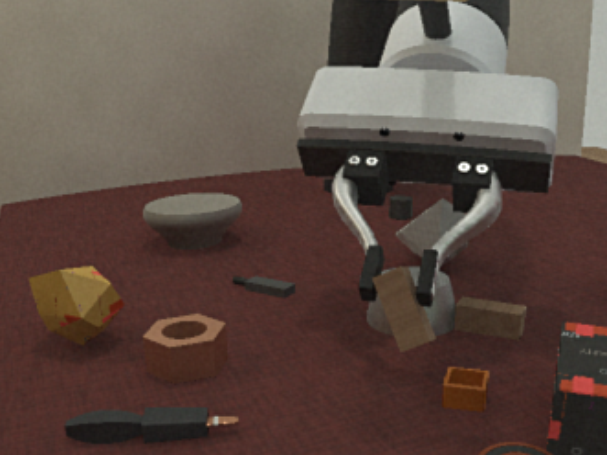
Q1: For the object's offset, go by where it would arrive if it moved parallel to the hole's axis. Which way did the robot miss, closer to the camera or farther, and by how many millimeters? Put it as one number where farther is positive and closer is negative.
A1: +17 mm
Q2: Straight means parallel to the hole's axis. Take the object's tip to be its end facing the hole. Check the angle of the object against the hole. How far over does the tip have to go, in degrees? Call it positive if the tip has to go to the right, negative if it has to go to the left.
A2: -24°
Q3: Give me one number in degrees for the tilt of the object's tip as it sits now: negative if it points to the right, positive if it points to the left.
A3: -24°
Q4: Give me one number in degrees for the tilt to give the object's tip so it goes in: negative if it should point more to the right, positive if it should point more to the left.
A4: +24°
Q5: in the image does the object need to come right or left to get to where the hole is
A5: right
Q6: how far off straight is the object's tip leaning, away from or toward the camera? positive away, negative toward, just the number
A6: -22°
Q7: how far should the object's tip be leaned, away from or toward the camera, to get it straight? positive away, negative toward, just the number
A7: +22°
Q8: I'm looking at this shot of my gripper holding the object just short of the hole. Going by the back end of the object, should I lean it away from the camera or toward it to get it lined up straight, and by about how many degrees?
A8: Toward the camera, 22°
